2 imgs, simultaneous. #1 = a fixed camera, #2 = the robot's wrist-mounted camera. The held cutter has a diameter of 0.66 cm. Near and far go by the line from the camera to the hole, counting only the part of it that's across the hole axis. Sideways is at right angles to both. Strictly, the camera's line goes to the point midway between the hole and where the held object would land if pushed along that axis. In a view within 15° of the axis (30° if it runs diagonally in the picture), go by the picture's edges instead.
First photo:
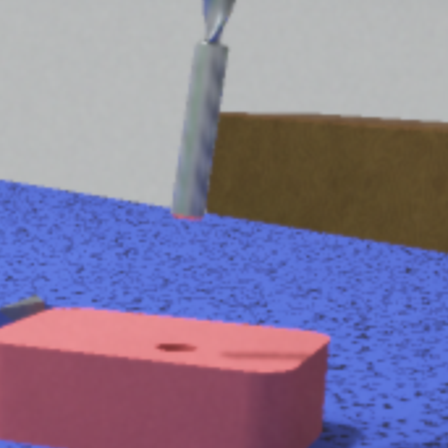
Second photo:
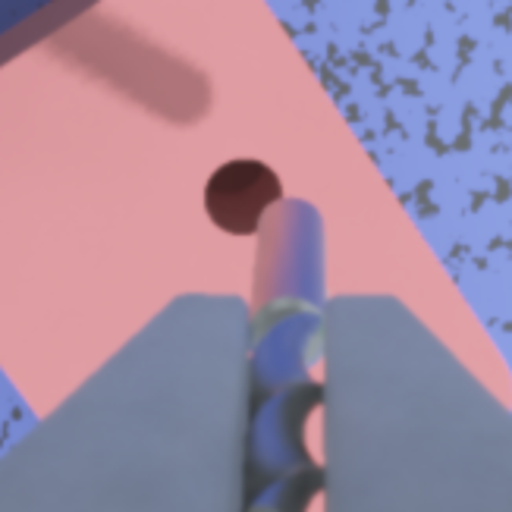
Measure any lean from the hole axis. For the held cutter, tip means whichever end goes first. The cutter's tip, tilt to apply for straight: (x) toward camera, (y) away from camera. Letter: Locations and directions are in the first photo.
y
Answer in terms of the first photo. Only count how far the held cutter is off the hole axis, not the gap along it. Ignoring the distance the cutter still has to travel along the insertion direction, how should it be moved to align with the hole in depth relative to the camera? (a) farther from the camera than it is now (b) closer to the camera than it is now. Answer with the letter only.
a
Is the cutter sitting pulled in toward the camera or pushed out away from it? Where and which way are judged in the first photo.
Pulled in toward the camera, 4.3 mm.
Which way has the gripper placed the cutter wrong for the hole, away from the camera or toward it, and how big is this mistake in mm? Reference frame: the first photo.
Toward the camera, 4.3 mm.
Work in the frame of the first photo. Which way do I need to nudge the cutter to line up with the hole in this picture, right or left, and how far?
Left, 0.7 mm
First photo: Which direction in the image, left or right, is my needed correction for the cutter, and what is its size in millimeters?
Left, 0.7 mm
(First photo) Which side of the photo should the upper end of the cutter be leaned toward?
The left.
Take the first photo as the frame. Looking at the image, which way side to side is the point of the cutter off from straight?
Left
